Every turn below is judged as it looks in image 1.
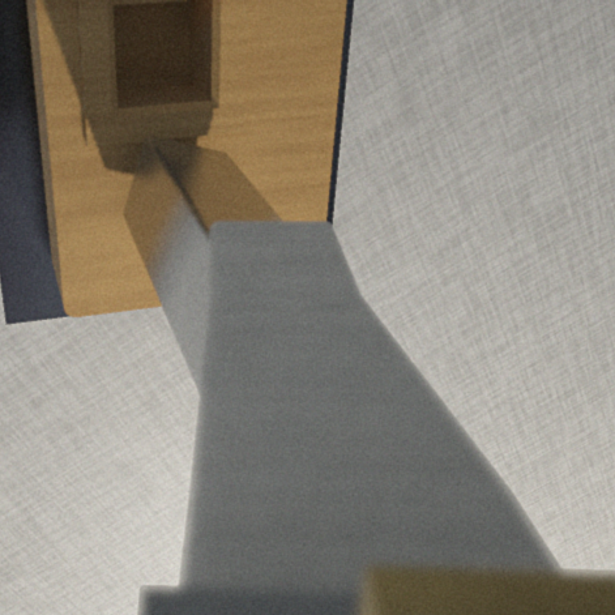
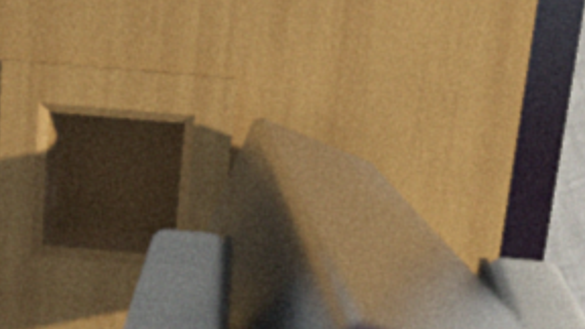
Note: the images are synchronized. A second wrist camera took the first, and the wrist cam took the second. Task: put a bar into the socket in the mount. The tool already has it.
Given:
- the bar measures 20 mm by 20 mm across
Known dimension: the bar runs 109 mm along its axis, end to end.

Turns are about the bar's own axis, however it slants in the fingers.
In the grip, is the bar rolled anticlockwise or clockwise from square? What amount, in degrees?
18° clockwise
